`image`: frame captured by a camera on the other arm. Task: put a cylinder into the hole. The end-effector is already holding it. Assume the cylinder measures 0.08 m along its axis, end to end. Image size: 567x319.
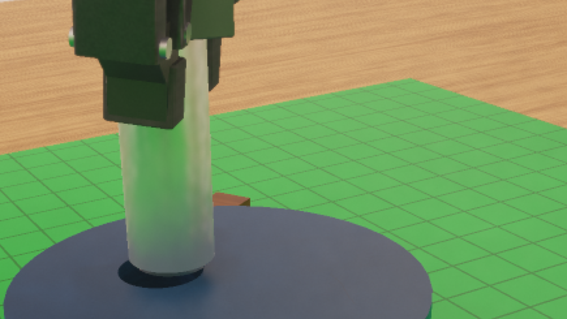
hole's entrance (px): (160, 269)
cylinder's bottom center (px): (172, 261)
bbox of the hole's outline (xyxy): [117, 252, 203, 288]
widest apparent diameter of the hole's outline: 86 px
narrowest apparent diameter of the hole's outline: 36 px
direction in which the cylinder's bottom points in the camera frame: [0.04, 0.89, 0.44]
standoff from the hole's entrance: 2.9 mm
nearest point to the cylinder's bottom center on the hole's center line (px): (160, 260)
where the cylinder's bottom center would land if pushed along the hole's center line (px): (172, 270)
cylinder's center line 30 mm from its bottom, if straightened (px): (165, 156)
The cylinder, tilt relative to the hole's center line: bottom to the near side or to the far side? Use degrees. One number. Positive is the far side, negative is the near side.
0.0
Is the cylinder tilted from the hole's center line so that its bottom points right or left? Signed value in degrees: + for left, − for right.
0.0
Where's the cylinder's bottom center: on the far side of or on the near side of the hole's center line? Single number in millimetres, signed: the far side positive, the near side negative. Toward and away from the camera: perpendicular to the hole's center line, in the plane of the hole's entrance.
-1.2
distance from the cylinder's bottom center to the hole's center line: 3.5 mm
